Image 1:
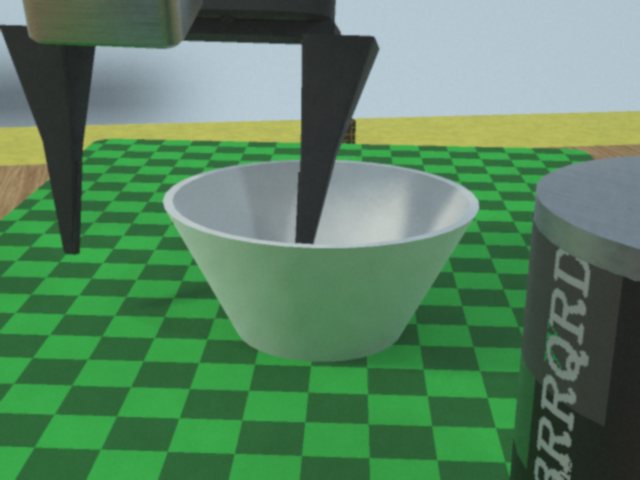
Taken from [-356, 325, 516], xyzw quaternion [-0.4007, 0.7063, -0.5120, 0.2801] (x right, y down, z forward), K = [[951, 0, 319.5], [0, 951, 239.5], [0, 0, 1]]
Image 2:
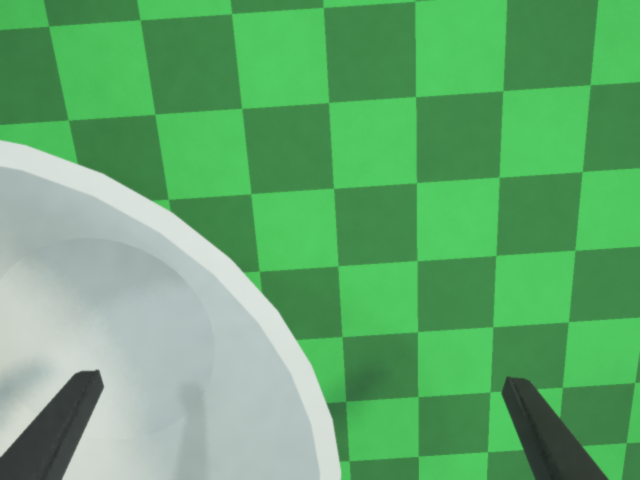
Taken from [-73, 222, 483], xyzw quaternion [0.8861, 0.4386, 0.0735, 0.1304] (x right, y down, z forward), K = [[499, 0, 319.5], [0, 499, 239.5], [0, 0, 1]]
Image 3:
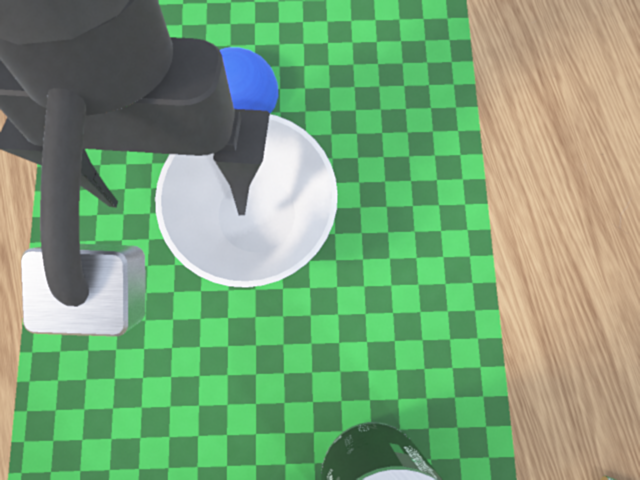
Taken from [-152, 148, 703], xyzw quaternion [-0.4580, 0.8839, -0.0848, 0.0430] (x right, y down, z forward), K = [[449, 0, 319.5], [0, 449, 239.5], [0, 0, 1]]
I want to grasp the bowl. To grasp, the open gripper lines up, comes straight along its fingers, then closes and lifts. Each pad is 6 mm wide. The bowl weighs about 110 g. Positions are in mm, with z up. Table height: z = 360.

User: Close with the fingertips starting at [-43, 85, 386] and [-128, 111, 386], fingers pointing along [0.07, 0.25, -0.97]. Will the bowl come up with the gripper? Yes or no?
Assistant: No
